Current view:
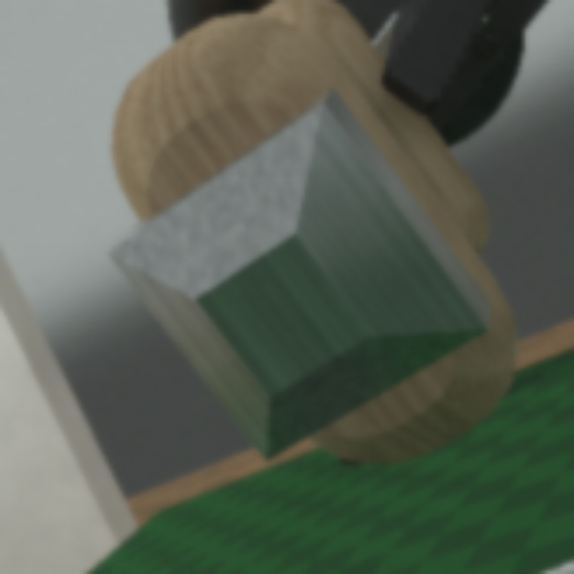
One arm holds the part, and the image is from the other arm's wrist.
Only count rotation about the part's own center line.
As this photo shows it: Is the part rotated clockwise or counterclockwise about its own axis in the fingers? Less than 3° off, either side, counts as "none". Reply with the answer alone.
clockwise

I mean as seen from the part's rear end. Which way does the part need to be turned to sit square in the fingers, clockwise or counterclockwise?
clockwise
